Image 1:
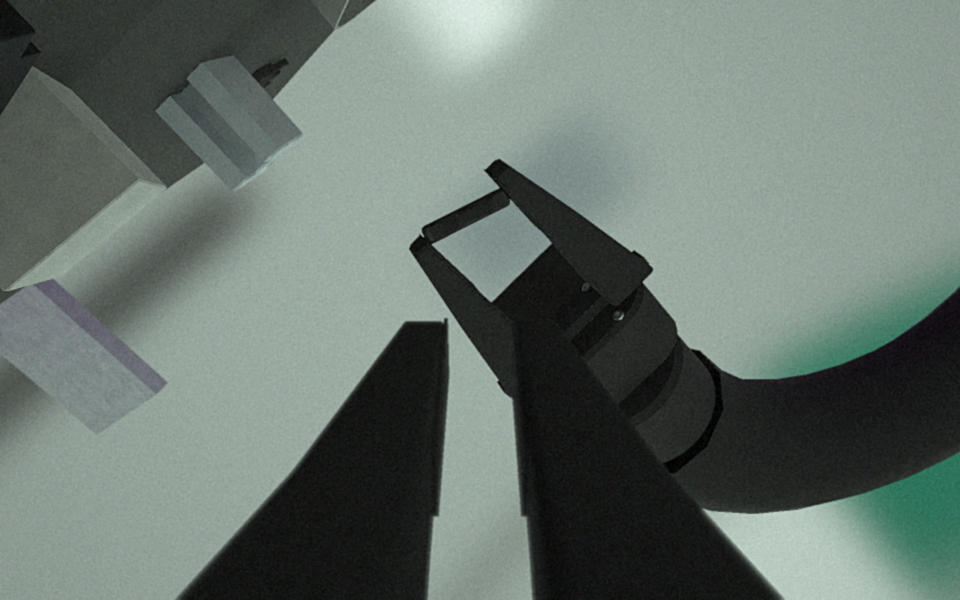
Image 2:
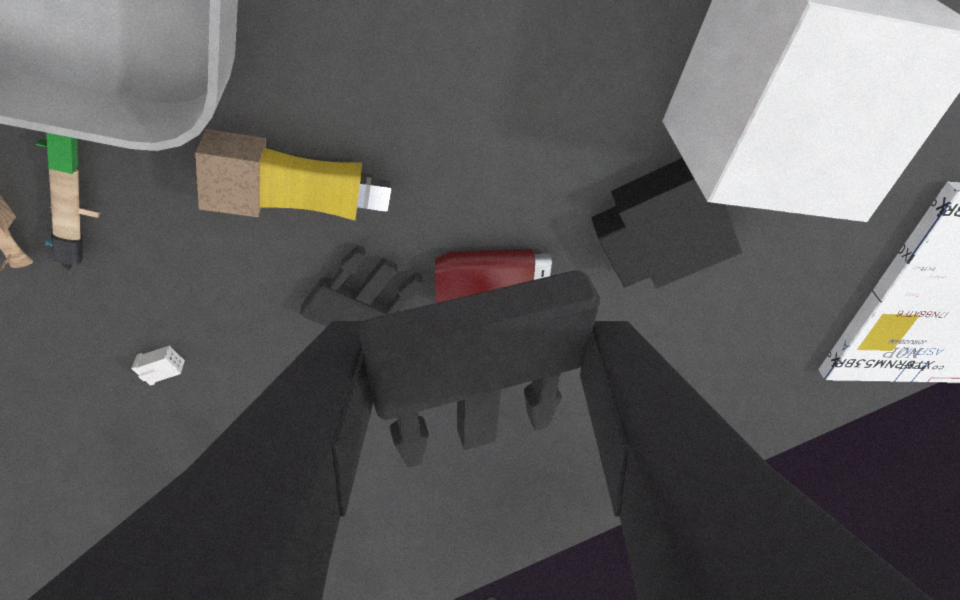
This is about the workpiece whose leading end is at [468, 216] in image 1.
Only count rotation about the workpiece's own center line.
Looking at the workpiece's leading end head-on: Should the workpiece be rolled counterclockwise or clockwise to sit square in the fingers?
Counterclockwise
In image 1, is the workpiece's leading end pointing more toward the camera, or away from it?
Toward
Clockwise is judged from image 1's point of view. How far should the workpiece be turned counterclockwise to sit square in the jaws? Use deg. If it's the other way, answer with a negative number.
18
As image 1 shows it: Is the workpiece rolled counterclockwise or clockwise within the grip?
Clockwise
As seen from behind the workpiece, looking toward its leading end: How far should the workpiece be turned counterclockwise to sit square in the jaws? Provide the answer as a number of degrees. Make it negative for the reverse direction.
-18
